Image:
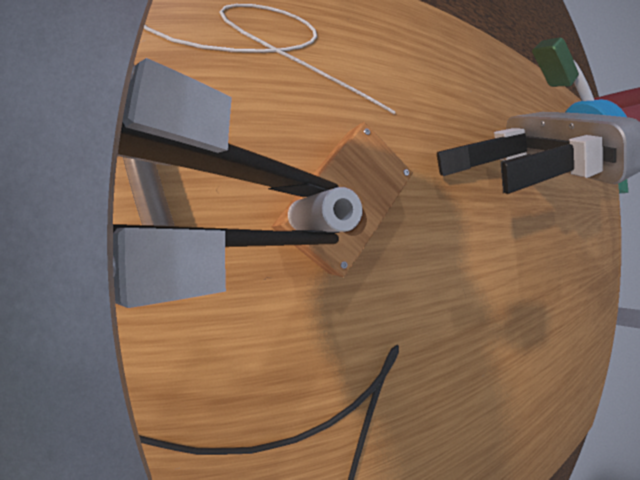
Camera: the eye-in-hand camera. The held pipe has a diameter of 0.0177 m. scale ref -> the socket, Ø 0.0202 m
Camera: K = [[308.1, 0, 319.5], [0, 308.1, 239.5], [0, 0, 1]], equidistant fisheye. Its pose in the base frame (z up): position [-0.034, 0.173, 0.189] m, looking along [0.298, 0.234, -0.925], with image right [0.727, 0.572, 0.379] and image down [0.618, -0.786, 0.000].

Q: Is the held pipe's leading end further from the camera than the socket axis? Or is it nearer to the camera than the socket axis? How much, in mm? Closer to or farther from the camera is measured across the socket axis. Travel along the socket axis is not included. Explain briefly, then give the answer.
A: Tip at (303, 215), socket at (352, 219)
Gap along the axis ≈ 8.2 mm
Pushed straight in, it lands at (298, 216)
Its miss has a component of 52.7 px nearer to the camera
Scale that way ≈ 1.56 px/mm
Offset = 52.7 / 1.56 = 33.8 mm
So: Nearer, 33.8 mm
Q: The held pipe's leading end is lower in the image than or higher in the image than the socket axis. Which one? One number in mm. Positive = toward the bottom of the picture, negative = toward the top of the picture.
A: -6.8
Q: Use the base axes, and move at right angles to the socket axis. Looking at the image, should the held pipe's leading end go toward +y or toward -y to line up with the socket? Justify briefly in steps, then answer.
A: Move toward the bottom of the picture ≈ 6.8 mm, along [0.75, -0.66, 0.00]
Move further from the camera ≈ 33.7 mm, along [0.66, 0.75, 0.00]
y: 6.8 × -0.66 + 33.7 × 0.75 = 20.8 mm
So: +y
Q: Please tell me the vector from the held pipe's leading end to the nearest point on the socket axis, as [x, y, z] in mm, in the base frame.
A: [27.5, 20.6, 0.0]
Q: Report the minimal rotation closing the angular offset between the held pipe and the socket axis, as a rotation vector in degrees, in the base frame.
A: [-1, -1, 0]
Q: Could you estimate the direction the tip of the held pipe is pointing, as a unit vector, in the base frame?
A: [-0.01, 0.02, -1.00]
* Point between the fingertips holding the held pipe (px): (320, 213)
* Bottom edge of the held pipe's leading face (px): (306, 231)
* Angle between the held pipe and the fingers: 50°
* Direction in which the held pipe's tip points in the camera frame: [-0.38, -0.02, 0.93]
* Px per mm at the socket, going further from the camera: 1.4
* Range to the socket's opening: 18.8 cm
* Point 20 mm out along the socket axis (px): (369, 217)
